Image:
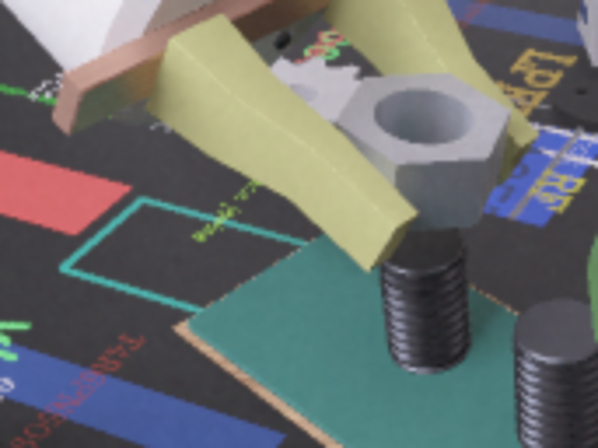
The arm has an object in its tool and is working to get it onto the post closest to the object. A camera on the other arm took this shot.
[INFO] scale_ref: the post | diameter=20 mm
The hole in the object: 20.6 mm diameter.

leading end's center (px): [414, 184]
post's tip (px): [420, 244]
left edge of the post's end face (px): [379, 249]
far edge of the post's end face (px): [418, 219]
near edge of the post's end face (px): [423, 270]
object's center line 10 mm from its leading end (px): [419, 145]
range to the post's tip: 32.8 cm
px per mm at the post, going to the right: 4.6
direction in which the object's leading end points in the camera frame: [-0.02, 0.71, 0.70]
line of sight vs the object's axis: 55°
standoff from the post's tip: 16 mm
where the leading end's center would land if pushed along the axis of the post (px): [419, 244]
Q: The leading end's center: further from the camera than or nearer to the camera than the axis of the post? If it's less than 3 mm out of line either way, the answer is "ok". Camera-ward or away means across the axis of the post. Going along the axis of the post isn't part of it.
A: ok
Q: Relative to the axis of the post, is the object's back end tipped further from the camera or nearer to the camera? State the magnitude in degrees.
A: 1° further
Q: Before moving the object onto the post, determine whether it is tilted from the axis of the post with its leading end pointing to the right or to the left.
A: left
